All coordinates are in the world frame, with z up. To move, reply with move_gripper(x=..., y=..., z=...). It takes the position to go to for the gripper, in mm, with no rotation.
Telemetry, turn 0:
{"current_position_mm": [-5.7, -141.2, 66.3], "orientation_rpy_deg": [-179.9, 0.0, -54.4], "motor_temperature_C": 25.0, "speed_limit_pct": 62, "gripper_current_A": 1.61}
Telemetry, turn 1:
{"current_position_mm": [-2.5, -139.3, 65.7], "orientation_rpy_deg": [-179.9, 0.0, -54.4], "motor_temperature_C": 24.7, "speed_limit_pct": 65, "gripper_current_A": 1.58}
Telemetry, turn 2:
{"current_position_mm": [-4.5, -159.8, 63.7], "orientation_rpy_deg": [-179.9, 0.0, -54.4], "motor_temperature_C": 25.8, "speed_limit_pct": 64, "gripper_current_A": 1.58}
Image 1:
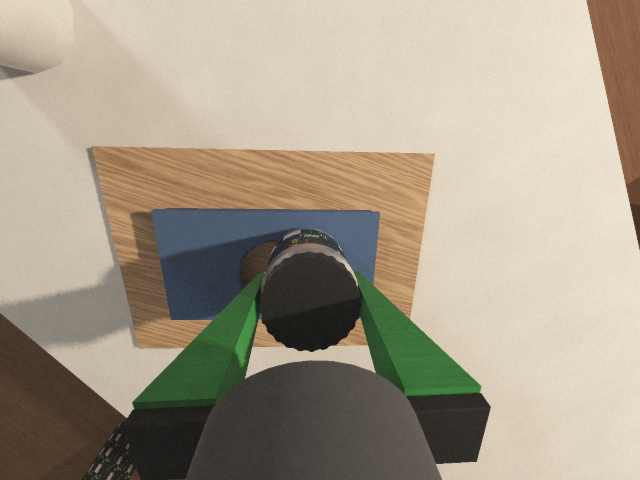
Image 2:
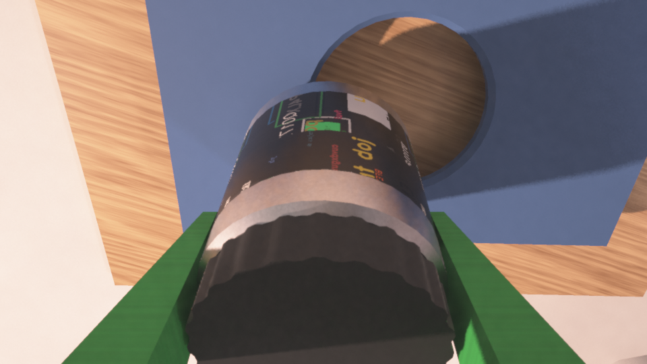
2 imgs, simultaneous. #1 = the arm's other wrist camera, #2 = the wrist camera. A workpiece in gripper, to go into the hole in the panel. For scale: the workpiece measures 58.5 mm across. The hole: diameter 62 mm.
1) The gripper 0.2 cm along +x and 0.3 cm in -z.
move_gripper(x=-2.5, y=-159.8, z=60.7)

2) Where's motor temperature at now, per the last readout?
25.8 C

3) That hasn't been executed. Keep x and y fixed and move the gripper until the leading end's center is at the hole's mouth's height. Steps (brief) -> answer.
Now at [-4.5, -159.8, 63.7]
Move by [0.0, 0.0, -5.4]
x: -4.5 + 0.0 = -4.5
y: -159.8 + 0.0 = -159.8
z: 63.7 - 5.4 = 58.3
Final answer: move_gripper(x=-4.5, y=-159.8, z=58.3)
